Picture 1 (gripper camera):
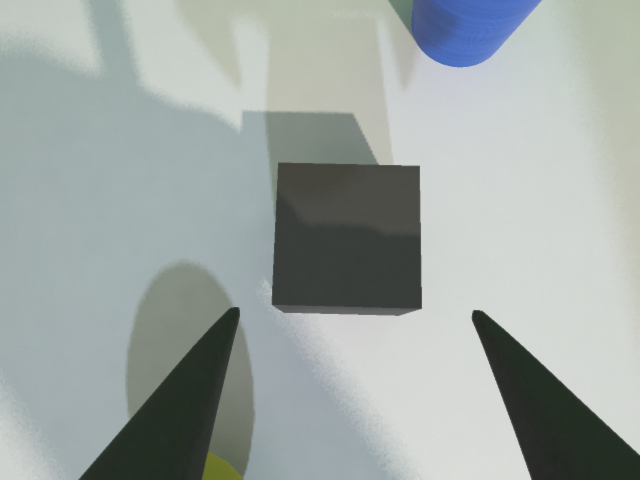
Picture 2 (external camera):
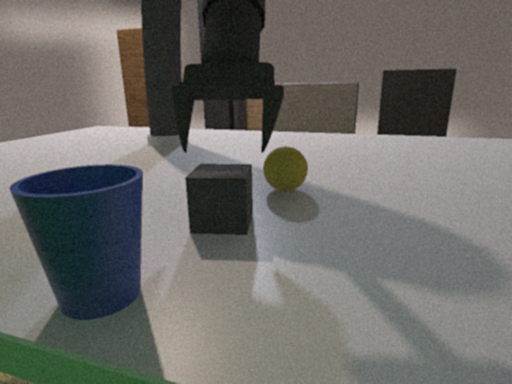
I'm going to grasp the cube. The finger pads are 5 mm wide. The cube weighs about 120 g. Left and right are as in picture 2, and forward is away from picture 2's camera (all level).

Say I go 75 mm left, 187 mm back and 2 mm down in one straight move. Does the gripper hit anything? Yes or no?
Yes
